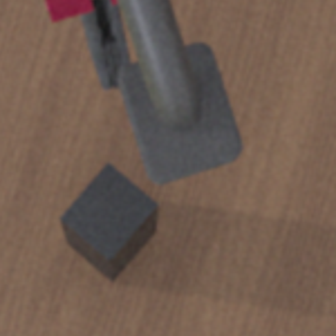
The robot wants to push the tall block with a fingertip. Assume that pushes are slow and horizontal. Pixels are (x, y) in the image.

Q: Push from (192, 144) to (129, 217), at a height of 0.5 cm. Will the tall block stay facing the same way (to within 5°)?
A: Yes.
